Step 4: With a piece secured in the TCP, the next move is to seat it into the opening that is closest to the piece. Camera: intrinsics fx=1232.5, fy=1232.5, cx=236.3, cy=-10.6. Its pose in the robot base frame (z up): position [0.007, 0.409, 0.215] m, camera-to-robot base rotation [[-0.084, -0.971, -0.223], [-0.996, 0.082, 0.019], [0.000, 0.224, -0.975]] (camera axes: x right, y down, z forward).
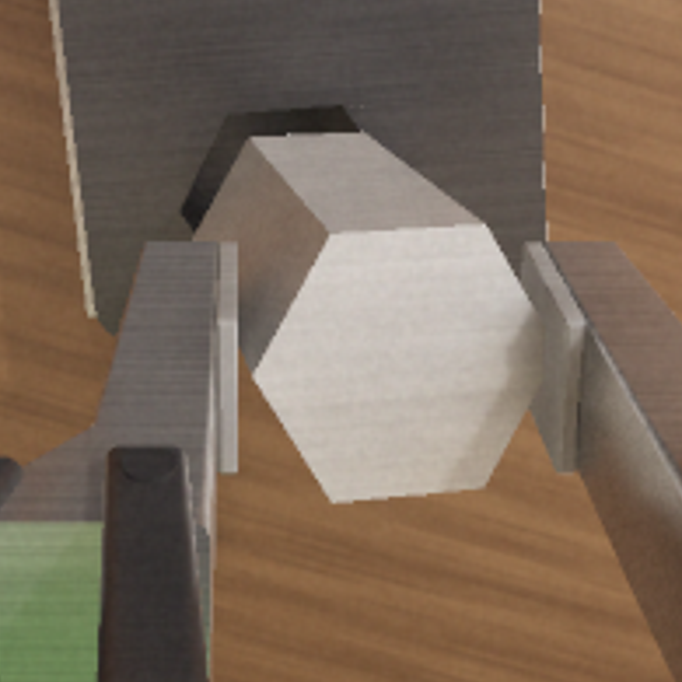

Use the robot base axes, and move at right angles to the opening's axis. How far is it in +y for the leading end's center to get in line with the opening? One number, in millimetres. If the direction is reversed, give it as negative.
2
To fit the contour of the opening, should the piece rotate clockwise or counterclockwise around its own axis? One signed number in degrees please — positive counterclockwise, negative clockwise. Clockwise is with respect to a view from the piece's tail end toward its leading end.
5
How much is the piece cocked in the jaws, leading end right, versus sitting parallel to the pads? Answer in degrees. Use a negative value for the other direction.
-10
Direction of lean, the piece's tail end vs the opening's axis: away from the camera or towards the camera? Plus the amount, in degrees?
6° towards
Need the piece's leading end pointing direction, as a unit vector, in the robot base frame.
[-0.12, 0.18, -0.98]
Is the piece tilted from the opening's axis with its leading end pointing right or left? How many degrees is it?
11° left
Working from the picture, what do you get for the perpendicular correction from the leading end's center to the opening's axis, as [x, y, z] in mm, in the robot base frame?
[0.1, 1.8, 0.0]
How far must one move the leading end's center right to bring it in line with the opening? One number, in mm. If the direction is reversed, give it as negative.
-2
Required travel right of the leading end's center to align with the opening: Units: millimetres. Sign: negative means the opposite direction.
-2
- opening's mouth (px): (291, 202)
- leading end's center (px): (306, 234)
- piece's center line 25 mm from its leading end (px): (349, 288)
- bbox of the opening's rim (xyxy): [184, 106, 398, 296]
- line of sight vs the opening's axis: 23°
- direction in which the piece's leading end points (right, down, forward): [-0.17, -0.09, 0.98]
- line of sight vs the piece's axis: 21°
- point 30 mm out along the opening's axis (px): (301, 288)
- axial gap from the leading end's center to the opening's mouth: 12 mm
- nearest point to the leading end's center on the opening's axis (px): (295, 234)
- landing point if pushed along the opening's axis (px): (302, 202)
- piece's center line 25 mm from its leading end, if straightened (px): (317, 312)
